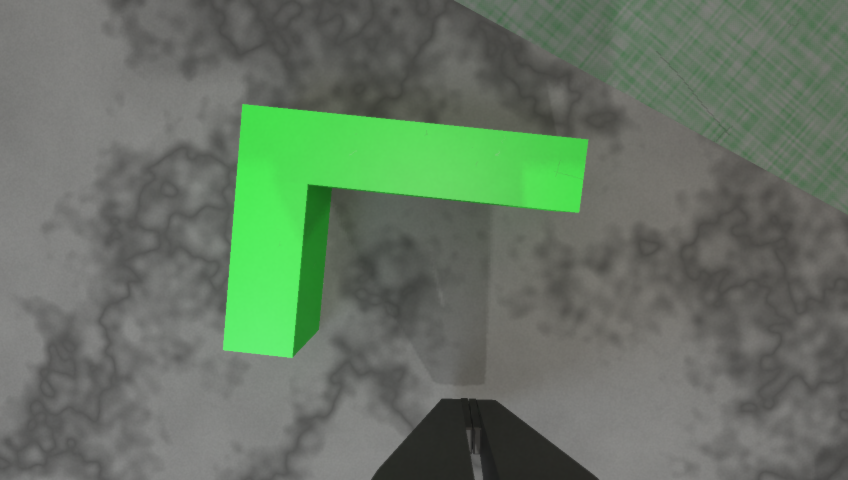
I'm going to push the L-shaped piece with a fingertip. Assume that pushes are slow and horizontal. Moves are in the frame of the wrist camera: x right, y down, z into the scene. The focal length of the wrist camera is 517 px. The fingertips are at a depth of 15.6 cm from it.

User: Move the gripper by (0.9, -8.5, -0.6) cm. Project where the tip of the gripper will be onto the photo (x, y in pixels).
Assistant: (501, 125)

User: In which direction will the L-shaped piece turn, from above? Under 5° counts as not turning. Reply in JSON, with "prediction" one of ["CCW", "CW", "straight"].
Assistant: {"prediction": "CCW"}
